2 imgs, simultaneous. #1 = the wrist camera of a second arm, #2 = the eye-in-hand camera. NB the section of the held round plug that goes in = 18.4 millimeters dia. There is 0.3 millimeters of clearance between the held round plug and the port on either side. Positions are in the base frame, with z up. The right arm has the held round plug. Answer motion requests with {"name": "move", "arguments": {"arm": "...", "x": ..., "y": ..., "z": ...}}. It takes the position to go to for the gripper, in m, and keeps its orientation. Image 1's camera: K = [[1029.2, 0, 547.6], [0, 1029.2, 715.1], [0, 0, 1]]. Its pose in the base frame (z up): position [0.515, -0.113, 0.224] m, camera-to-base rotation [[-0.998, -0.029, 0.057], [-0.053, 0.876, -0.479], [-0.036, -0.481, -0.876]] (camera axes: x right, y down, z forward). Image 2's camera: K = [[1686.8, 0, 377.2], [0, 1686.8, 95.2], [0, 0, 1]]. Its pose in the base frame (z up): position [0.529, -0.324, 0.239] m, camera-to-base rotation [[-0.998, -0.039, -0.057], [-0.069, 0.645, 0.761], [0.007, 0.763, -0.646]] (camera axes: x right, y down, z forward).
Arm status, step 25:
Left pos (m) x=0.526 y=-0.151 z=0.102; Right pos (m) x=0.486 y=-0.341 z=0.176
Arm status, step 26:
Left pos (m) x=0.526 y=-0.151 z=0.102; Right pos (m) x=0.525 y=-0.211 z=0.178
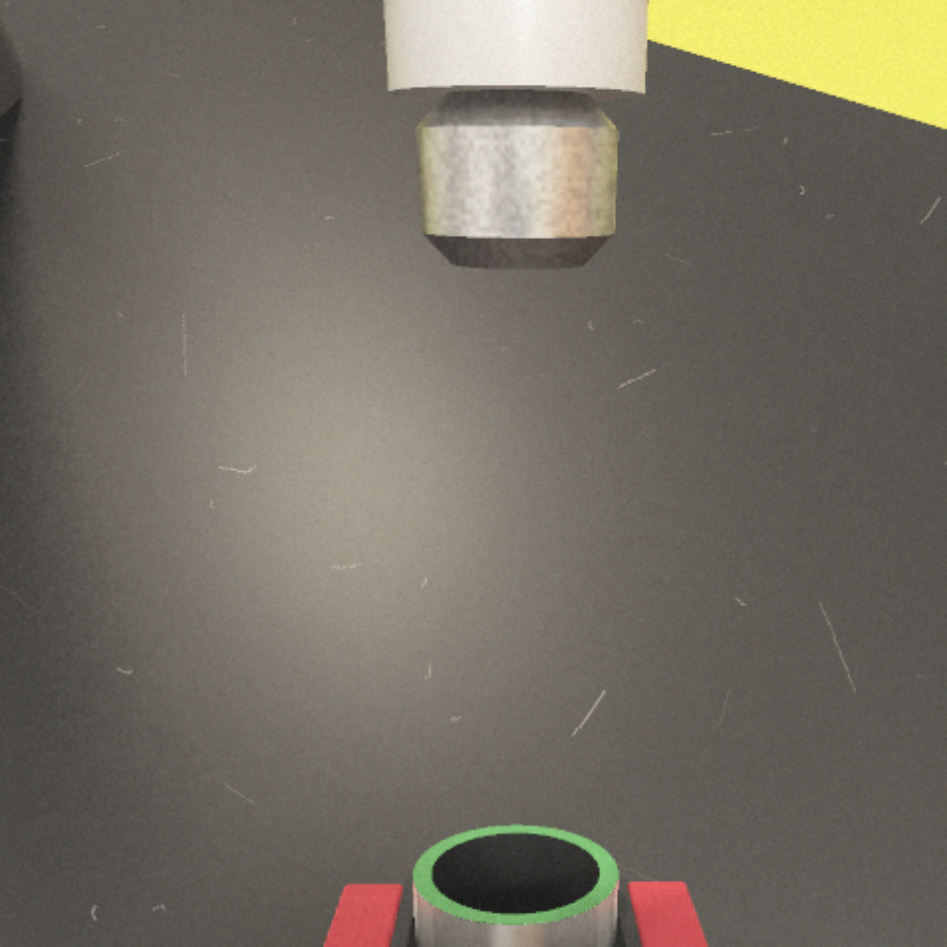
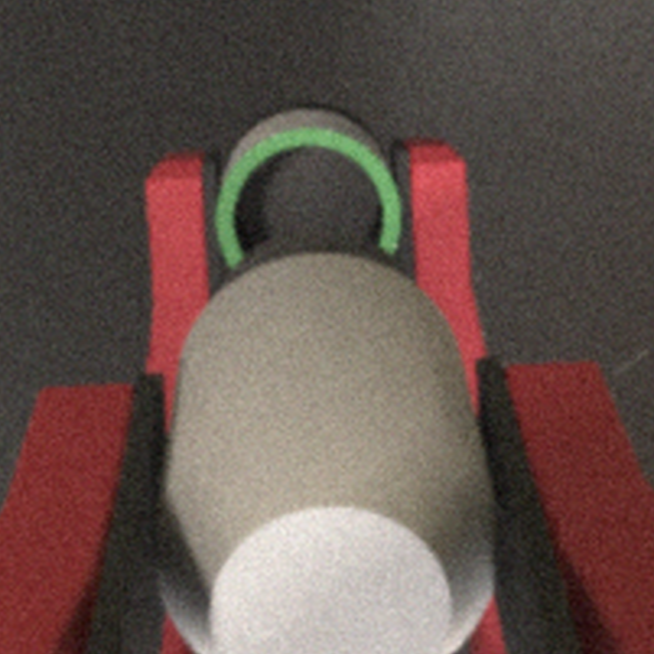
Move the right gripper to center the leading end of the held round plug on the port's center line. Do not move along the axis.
{"name": "move", "arguments": {"arm": "right", "x": 0.525, "y": -0.207, "z": 0.182}}
